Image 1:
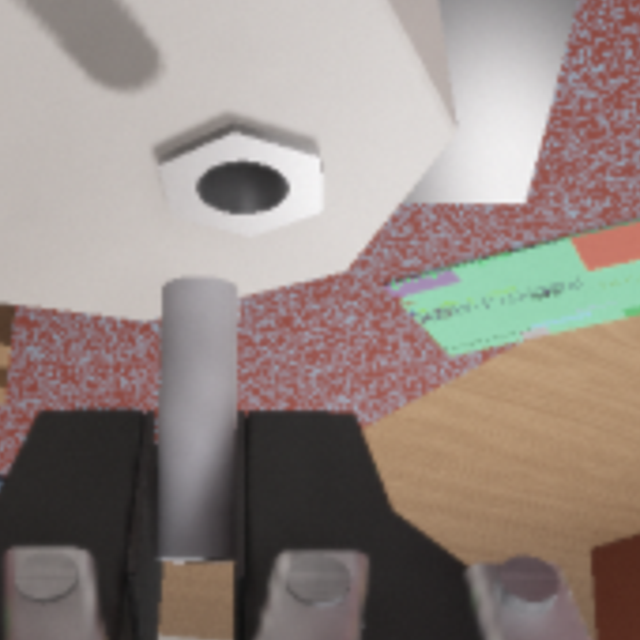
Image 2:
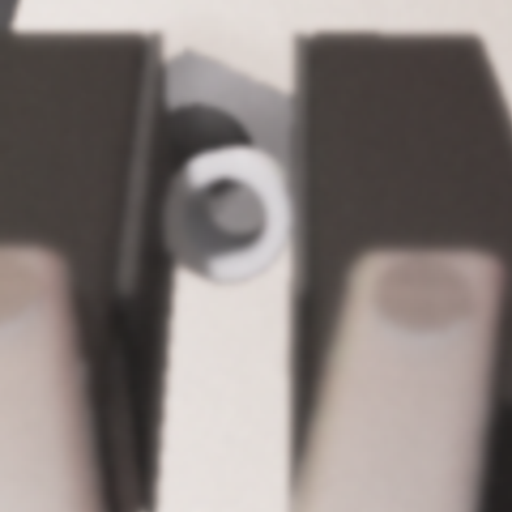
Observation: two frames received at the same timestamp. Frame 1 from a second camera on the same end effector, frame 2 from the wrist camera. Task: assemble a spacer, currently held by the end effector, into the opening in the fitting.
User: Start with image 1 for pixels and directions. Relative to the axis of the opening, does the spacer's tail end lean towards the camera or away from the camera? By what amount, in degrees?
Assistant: Away, 11.7 degrees

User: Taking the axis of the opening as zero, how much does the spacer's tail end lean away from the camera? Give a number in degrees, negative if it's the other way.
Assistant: 11.7

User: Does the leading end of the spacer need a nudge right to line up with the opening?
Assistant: Yes

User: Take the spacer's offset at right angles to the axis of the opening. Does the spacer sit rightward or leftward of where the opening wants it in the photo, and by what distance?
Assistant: Leftward, 3.9 mm
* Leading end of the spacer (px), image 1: (200, 288)
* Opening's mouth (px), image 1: (243, 188)
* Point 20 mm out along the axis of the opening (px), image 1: (241, 366)
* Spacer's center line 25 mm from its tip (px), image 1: (195, 553)
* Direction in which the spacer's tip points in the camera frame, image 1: [0.01, -1.00, 0.08]
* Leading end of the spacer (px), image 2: (241, 200)
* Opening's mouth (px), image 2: (197, 161)
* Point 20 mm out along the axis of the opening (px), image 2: (178, 226)
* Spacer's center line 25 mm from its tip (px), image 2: (226, 218)
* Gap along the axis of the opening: 11.9 mm
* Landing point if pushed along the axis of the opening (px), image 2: (246, 163)
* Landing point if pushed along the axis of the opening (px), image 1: (203, 187)

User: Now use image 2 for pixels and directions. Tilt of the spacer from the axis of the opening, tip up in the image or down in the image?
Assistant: Down

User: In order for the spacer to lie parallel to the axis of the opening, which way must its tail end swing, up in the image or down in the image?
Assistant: Down

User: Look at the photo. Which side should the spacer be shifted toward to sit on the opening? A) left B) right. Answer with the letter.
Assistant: A
